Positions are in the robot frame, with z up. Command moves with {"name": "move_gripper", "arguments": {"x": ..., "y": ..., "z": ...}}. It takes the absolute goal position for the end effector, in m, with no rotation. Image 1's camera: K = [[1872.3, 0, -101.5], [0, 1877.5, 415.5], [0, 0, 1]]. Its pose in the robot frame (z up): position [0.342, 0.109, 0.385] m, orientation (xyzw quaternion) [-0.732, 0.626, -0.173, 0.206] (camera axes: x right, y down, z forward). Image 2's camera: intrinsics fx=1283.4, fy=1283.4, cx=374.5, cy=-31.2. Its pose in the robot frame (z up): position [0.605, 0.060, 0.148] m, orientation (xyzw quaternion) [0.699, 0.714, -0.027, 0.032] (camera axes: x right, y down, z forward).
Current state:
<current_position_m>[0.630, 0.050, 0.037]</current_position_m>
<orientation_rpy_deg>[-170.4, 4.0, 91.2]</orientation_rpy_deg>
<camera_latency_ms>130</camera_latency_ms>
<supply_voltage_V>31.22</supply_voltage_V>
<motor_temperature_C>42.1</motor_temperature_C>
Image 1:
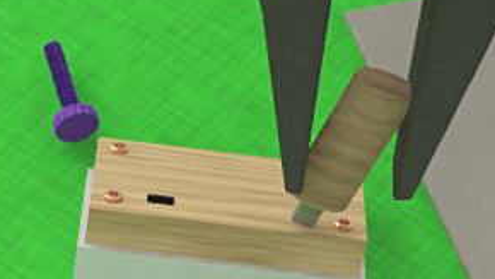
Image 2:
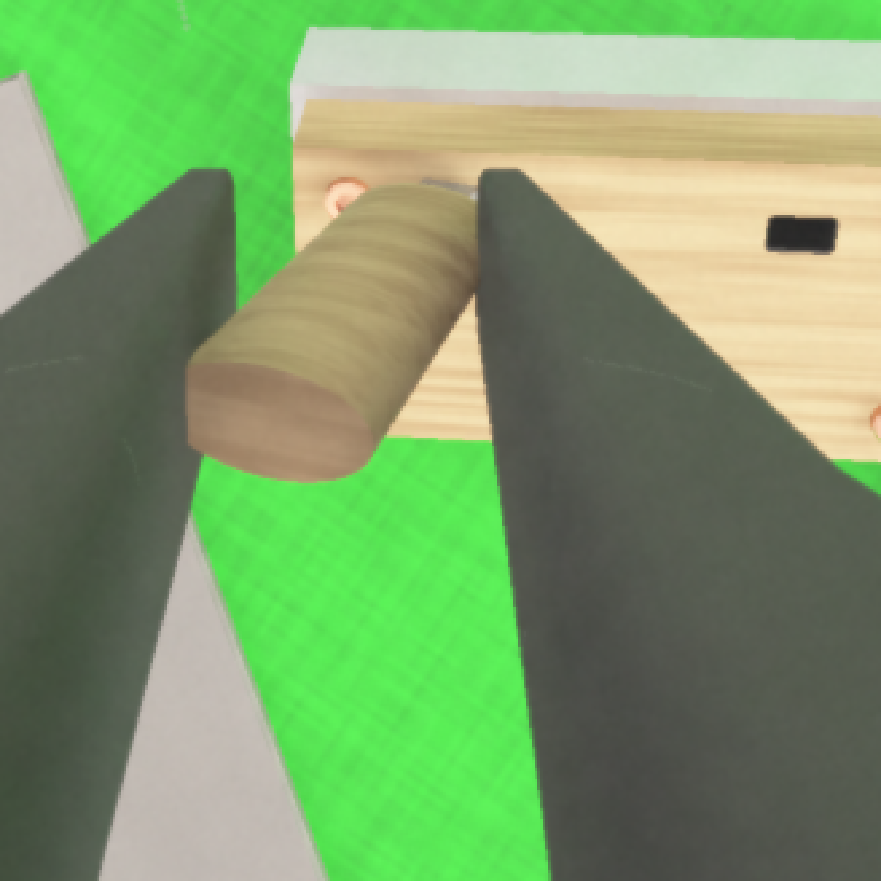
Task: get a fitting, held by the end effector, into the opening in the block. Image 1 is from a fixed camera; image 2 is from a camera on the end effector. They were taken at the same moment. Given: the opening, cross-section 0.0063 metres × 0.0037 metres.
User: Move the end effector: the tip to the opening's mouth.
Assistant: {"name": "move_gripper", "arguments": {"x": 0.633, "y": 0.084, "z": 0.035}}
